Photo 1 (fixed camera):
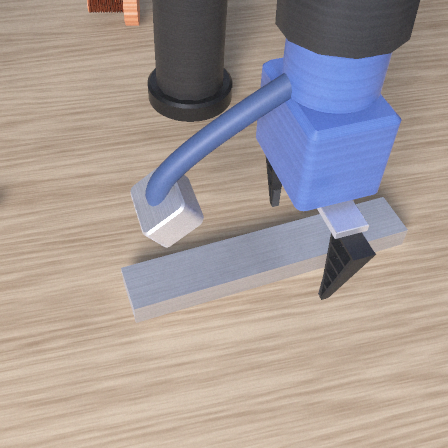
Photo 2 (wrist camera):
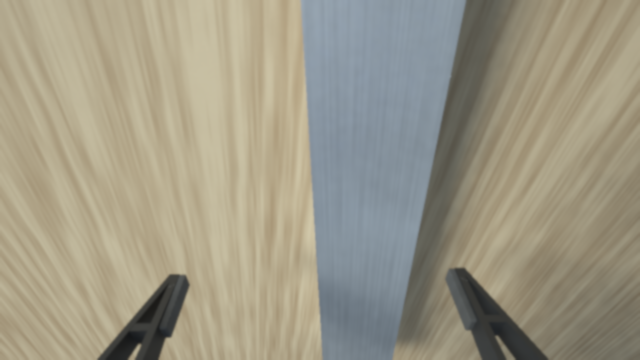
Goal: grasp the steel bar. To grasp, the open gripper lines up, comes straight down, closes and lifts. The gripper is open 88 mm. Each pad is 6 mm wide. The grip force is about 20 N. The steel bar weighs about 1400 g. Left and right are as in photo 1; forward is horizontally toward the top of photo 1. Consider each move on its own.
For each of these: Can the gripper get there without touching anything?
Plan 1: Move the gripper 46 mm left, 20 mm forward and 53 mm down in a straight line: No
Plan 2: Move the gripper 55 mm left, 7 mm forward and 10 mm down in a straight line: Yes
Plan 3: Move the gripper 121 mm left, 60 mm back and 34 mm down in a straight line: No
